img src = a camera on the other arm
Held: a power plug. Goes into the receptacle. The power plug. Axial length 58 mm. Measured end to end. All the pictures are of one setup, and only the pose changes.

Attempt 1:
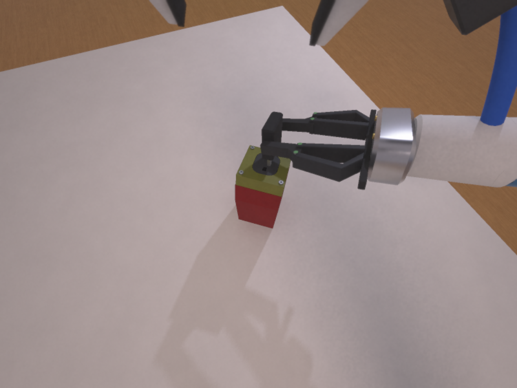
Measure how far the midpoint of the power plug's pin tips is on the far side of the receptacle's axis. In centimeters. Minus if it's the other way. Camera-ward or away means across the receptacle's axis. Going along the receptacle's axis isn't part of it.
+0.61
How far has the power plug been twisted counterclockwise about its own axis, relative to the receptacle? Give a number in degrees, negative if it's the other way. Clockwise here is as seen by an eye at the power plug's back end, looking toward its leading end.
-4
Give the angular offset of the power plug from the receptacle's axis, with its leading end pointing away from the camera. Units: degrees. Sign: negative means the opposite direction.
-1

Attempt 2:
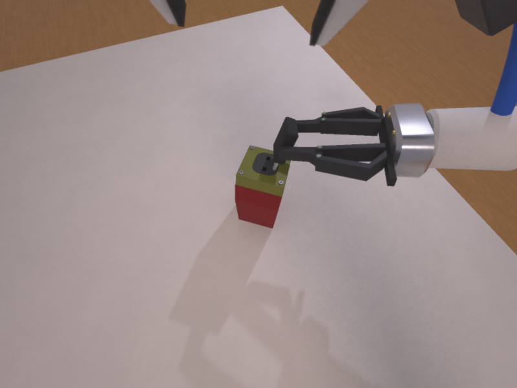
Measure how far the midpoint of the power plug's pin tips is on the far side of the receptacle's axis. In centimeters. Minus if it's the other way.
-0.11
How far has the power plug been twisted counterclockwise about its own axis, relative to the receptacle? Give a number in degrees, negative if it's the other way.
+10
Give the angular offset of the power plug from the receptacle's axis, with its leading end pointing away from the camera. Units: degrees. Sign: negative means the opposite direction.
-8

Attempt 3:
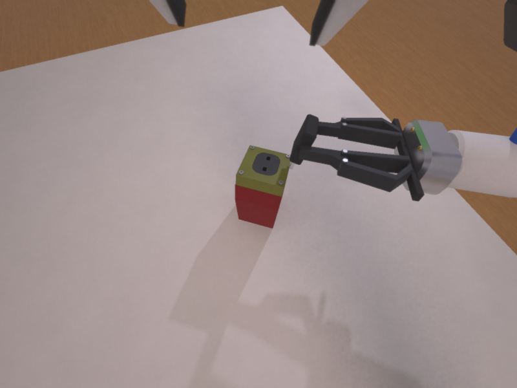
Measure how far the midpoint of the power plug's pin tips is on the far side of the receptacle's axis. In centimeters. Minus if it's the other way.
-0.12
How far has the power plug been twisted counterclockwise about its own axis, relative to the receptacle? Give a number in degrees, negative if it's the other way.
0

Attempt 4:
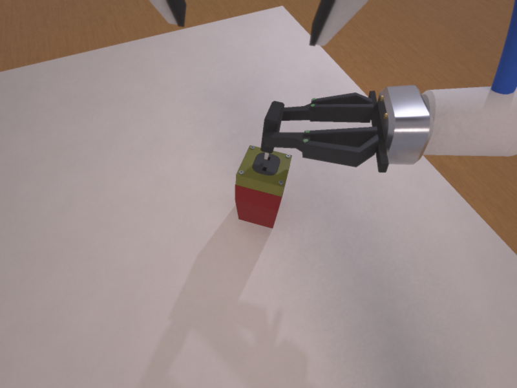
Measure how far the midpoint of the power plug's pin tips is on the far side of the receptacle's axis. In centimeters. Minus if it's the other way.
0.00
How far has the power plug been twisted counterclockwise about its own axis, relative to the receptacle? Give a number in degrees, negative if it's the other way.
0
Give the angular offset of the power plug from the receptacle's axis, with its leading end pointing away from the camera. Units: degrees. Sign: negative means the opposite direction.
0

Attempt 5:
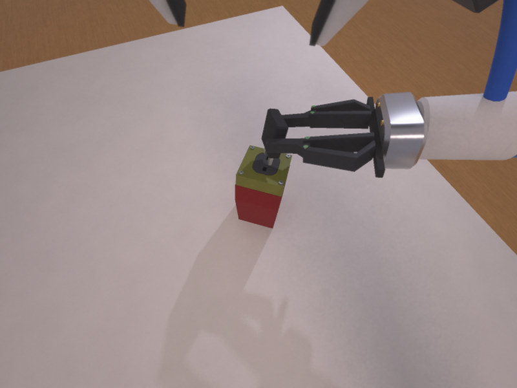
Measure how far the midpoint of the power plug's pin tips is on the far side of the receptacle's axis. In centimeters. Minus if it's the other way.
-0.01
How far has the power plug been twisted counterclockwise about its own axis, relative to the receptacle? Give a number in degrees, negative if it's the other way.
+26
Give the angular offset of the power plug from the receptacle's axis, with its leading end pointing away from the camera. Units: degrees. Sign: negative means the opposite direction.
-5

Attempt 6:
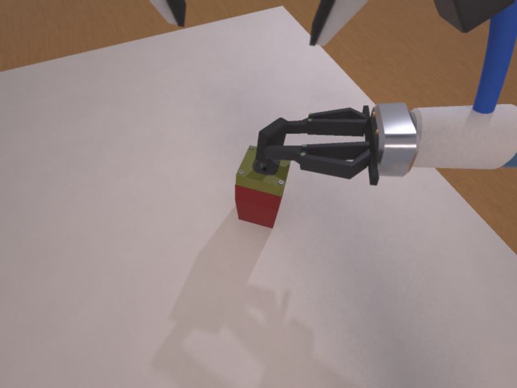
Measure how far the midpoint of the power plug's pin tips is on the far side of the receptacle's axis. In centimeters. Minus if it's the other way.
+0.22
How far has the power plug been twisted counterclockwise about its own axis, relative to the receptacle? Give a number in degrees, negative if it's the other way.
-25
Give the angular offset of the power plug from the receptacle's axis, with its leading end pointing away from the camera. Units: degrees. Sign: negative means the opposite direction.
+2

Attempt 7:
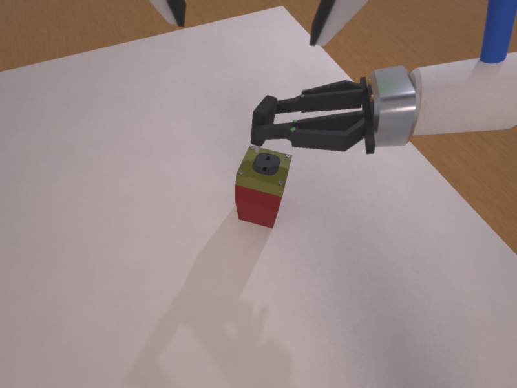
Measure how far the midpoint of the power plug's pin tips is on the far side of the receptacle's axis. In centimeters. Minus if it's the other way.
+0.80
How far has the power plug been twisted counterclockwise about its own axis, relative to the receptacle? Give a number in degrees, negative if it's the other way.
-7
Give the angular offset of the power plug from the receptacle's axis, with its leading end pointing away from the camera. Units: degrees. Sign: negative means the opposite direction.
0

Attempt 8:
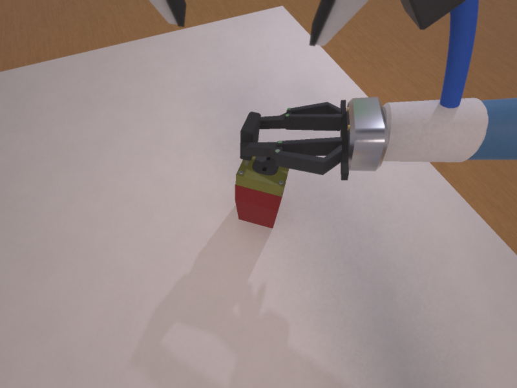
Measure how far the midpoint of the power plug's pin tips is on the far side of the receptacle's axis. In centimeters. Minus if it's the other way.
+0.45
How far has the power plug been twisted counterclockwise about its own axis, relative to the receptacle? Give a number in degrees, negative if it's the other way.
+2
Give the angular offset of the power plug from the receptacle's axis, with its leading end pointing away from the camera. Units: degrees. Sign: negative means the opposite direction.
+1
